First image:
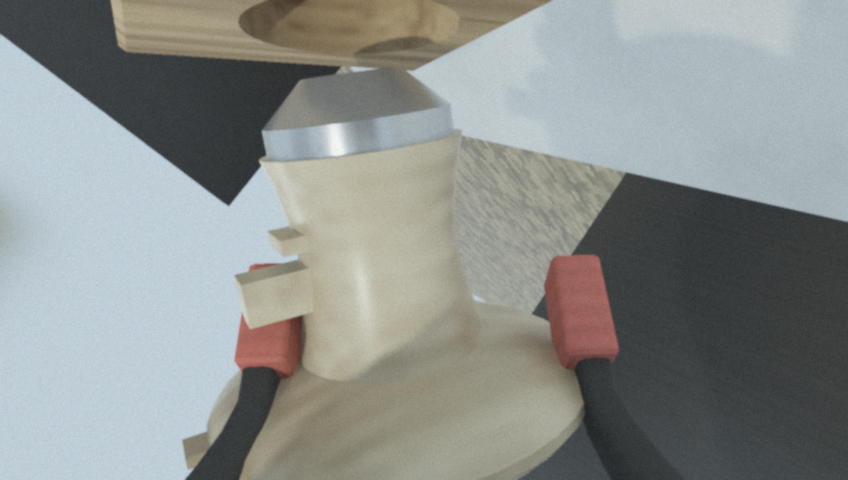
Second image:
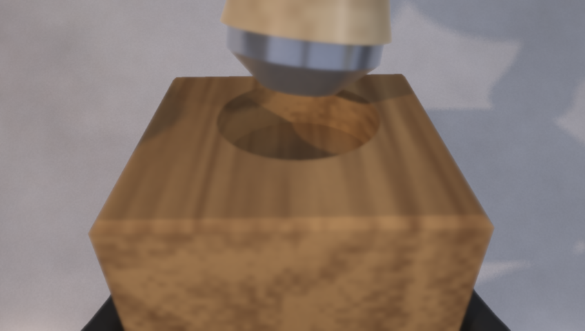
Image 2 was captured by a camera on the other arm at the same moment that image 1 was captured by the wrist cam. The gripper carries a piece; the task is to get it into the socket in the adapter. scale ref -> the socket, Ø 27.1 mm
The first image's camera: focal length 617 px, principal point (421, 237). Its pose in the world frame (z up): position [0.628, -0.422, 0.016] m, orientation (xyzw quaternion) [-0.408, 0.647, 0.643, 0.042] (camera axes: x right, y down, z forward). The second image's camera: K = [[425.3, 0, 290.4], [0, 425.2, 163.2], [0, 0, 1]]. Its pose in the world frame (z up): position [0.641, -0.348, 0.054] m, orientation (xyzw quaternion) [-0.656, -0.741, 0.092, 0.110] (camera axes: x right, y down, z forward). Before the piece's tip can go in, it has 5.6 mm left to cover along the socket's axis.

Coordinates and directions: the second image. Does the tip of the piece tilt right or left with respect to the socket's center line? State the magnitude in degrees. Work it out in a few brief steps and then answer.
Tip at (299, 85)
10 mm back along its center line: (307, 20)
If it were straight, that would be at (299, 21)
The difference has a component of 8.2 px right
At about 6.76 px/mm, that's 8.2 / 6.76 = 1.2 mm
Its back end leans asin(1.2 / 10) = 7° that way, so its tip points left
Answer: left, 7°
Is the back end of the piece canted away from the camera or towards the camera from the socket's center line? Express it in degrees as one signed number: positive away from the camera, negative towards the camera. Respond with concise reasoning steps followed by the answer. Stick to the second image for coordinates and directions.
If it were straight, the piece would be seen about 66° from end-on
It's seen about 77° from end-on
Its back end leans 77 - 66 = 11° away from the camera, so its tip points towards the camera
Answer: 11
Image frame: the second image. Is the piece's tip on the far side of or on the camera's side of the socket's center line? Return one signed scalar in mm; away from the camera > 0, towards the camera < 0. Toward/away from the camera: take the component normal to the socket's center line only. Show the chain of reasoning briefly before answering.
The second image: tip at (299, 85), socket at (298, 115)
The first image: tip at (350, 73), socket at (352, 27)
Let g be the gap along the axis, d the offset away from the second image's camera, and s the offset to the right in the second image
s ≈ 0.2 mm
In the second image it looks 4.8 mm out along the axis: 0.89 g + 0.46 d = 4.8
In the first image it looks -0.4 mm across the axis (right is positive): 0.94 d - 0.34 s = -0.4
Solving: g = 5.6 mm, d = -0.4 mm
Answer: -0.4
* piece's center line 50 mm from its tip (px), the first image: (406, 430)
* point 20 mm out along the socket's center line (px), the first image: (357, 190)
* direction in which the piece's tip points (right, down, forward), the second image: [-0.11, 0.91, 0.40]
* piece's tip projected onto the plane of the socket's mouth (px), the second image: (299, 116)
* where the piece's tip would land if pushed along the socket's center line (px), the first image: (349, 27)
